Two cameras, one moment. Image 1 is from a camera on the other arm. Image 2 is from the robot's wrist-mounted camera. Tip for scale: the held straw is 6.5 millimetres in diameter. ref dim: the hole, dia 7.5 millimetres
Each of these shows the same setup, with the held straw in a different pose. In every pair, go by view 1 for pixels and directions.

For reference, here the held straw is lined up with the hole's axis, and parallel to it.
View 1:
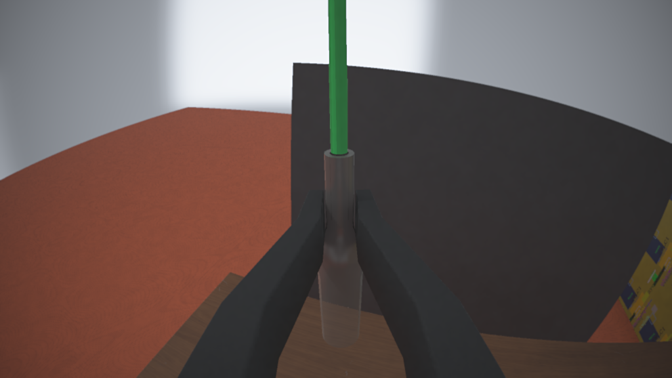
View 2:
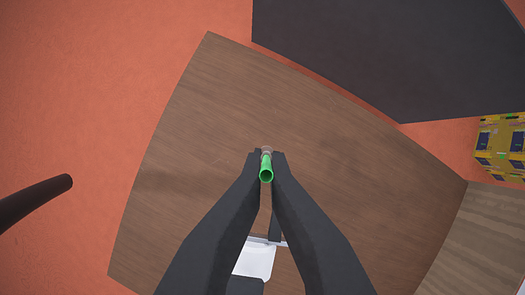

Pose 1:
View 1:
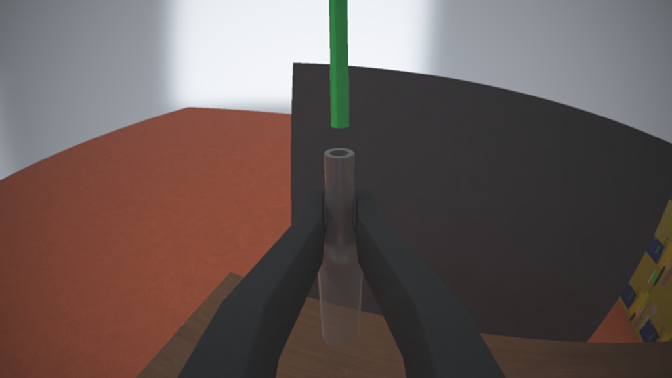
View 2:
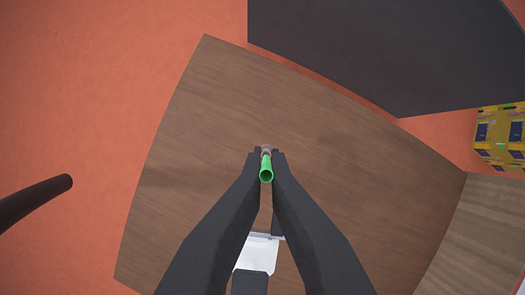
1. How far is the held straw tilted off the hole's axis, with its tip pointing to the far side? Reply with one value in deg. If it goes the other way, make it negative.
0
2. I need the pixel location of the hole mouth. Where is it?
x=339, y=152
